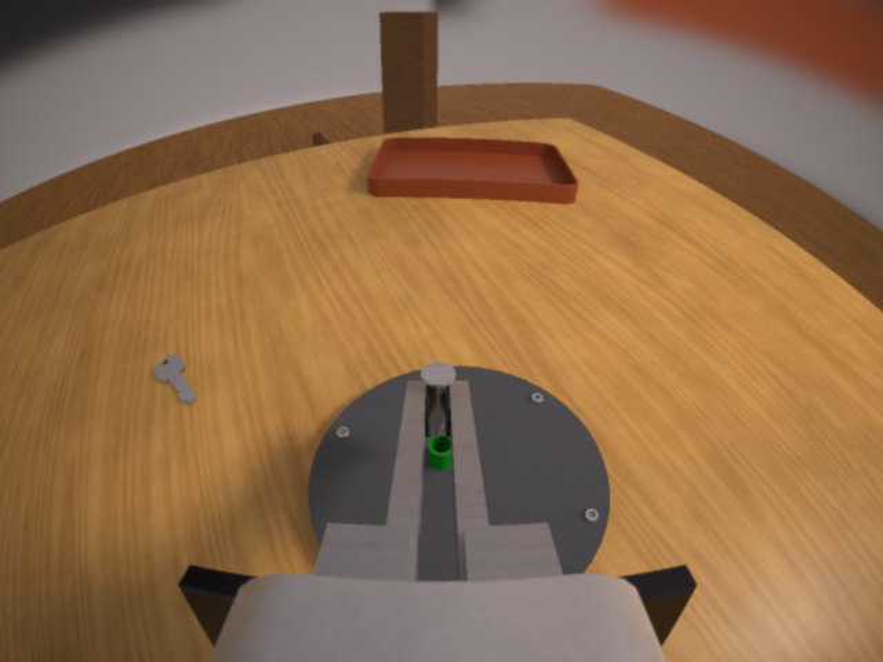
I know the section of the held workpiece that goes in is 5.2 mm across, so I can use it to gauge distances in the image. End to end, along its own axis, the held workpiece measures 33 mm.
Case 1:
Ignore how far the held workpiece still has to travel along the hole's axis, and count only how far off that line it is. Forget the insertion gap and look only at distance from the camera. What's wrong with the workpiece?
Too close to the camera.

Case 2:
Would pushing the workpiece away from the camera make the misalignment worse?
No

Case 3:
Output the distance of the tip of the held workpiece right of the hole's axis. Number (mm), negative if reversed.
-1.8

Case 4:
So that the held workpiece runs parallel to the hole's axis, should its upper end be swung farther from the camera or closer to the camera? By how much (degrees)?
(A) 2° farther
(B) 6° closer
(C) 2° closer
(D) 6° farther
B
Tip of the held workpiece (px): (436, 438)
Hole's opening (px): (441, 444)
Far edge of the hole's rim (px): (441, 435)
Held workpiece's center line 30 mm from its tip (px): (438, 379)
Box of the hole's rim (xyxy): [431, 435, 451, 452]
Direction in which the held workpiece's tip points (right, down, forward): [-0.02, 0.81, 0.59]
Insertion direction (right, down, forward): [-0.01, 0.74, 0.67]
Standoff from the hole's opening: 8.5 mm
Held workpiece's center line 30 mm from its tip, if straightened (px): (437, 387)
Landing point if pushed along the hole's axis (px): (436, 450)
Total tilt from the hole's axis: 6°
